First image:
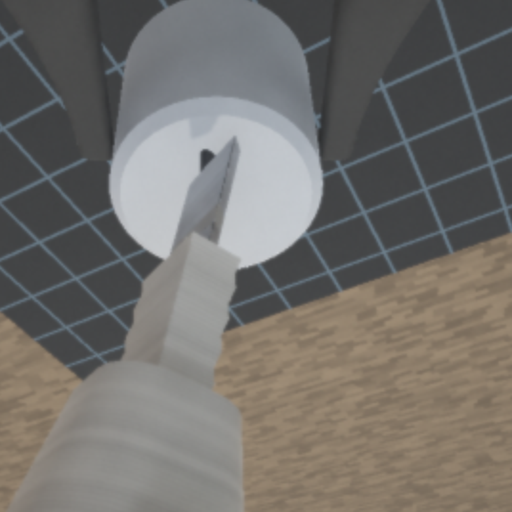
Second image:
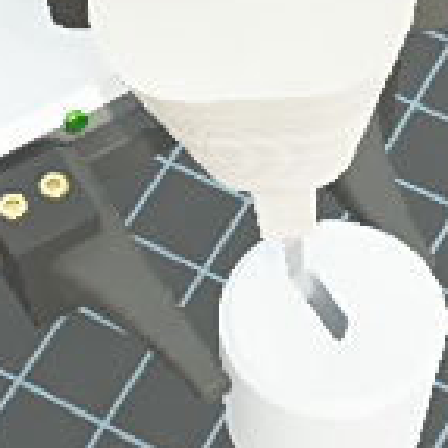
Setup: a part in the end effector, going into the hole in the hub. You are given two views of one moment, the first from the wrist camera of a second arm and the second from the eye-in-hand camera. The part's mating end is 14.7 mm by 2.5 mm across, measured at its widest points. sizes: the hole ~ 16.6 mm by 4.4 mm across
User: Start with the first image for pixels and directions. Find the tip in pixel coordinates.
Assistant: (217, 164)

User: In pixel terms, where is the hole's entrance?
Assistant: (211, 188)

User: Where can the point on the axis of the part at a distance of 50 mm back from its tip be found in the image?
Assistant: (147, 434)

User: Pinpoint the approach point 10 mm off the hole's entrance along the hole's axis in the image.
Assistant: (211, 225)

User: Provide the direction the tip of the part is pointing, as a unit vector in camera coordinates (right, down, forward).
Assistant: [0.19, -0.86, 0.48]

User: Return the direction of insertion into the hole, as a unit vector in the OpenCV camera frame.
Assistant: [0.00, -0.79, 0.61]

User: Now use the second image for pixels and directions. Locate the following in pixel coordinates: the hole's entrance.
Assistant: (321, 300)

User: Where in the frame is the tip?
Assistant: (296, 239)

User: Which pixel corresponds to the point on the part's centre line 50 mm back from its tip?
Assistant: (274, 99)

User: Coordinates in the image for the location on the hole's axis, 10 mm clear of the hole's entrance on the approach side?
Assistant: (323, 268)

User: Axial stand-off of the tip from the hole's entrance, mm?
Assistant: 5.7 mm

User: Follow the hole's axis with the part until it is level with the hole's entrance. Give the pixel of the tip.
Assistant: (295, 258)

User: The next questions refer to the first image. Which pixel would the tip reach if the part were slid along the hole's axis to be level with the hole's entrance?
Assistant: (217, 143)

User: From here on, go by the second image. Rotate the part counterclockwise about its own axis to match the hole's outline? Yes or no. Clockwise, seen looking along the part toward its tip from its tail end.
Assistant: yes

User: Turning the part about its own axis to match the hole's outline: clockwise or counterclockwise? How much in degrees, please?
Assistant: counterclockwise, 31°

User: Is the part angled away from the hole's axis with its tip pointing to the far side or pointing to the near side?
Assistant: far side

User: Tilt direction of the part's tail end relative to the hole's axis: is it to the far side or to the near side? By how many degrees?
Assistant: near side, 13°

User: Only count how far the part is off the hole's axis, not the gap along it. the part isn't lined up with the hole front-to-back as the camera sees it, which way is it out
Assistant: back, away from the camera

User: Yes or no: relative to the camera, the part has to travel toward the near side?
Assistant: Yes

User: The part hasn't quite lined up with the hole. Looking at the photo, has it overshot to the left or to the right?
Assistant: It has overshot to the left.

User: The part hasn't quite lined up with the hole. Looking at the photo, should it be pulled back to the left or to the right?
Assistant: It should be pulled back to the right.

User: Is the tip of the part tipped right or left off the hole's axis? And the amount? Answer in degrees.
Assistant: right, 4°
